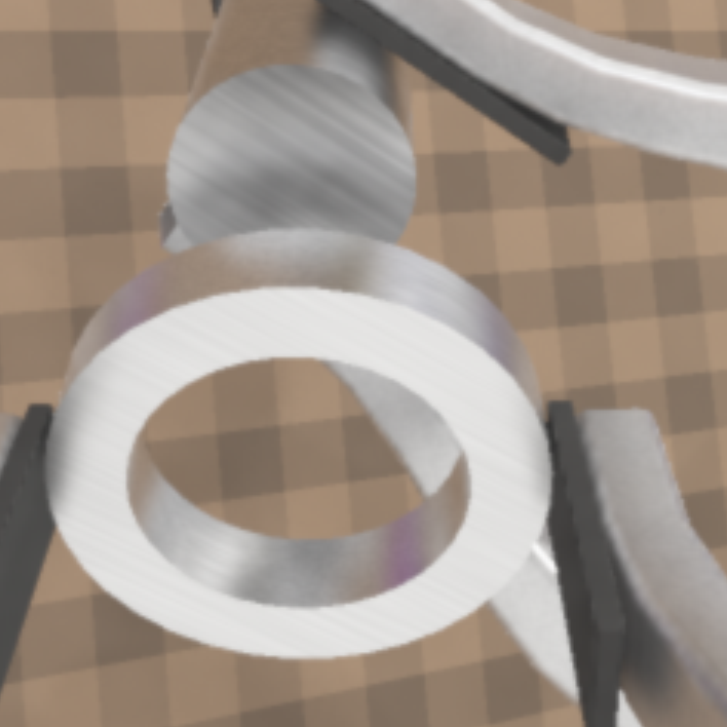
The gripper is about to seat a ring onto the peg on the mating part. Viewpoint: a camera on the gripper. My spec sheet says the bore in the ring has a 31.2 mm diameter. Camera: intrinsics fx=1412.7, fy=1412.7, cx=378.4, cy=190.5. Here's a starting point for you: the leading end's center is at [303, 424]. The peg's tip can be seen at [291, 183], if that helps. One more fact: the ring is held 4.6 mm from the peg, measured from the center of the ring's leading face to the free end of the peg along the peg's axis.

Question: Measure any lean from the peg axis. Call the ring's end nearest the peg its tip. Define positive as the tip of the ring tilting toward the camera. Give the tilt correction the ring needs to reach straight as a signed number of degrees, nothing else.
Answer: -9

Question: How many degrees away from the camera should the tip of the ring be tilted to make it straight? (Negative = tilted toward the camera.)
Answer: 9°

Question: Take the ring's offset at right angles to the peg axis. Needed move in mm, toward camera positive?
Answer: 23 mm

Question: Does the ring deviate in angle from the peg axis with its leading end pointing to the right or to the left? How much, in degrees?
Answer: left, 1 degree
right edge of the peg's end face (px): [415, 195]
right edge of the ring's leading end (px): [538, 444]
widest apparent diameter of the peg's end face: 249 px
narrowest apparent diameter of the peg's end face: 227 px
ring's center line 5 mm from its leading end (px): [300, 461]
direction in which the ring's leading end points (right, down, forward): [0.00, -0.54, 0.84]
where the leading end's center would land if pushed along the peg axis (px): [305, 398]
